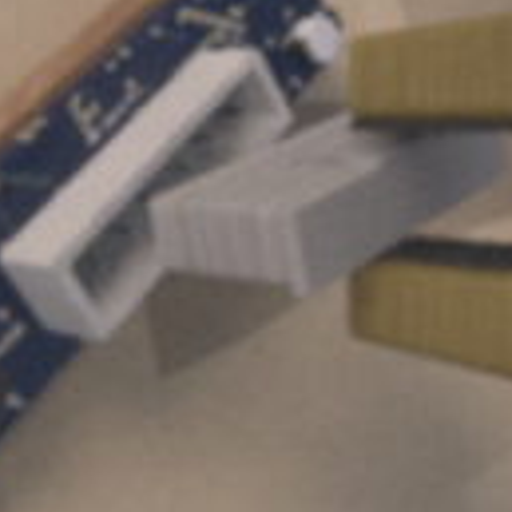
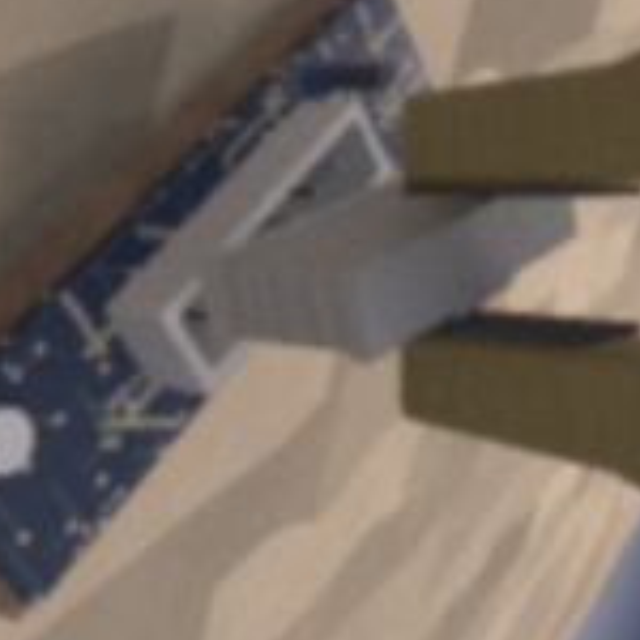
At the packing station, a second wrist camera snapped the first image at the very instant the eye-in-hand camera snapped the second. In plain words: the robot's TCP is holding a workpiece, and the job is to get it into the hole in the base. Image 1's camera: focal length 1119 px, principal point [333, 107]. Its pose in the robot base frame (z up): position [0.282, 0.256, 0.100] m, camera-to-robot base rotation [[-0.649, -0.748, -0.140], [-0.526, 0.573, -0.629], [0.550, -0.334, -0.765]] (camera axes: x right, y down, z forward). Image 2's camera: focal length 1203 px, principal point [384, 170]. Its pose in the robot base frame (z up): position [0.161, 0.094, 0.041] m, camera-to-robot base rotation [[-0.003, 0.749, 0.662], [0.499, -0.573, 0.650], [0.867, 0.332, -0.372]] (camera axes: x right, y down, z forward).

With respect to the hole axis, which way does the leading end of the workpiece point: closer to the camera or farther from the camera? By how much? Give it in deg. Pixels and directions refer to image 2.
0.0 degrees
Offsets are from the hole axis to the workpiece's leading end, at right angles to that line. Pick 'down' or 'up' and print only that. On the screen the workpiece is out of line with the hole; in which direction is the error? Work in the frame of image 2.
down
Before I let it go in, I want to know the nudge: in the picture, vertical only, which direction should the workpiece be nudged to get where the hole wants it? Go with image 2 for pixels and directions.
Up
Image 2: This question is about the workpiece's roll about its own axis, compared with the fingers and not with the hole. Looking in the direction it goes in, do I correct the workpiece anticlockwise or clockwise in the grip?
clockwise
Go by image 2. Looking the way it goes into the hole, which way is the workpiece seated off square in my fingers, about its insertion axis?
Counterclockwise
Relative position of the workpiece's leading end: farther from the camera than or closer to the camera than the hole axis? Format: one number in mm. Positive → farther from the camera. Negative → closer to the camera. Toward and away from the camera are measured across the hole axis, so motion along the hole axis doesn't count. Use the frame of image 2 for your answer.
-4.7
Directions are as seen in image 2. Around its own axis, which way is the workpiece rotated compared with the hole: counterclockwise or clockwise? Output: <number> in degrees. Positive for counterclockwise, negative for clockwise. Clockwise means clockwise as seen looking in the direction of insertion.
-22.2
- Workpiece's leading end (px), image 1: [266, 182]
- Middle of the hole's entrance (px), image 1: [184, 184]
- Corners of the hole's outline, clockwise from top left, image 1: [254, 64], [281, 117], [104, 321], [66, 265]
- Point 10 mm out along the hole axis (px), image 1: [242, 187]
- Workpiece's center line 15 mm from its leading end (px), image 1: [362, 187]
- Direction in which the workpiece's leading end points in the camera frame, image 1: [-0.78, 0.00, 0.63]
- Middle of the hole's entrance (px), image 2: [288, 236]
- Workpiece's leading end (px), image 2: [321, 244]
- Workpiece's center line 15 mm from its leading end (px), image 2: [423, 249]
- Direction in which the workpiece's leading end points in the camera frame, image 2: [-0.78, 0.00, 0.63]
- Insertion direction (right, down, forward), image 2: [-0.78, 0.00, 0.63]
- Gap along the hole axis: 9.7 mm
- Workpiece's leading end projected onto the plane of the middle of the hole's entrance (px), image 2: [262, 241]
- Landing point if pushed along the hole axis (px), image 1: [211, 178]
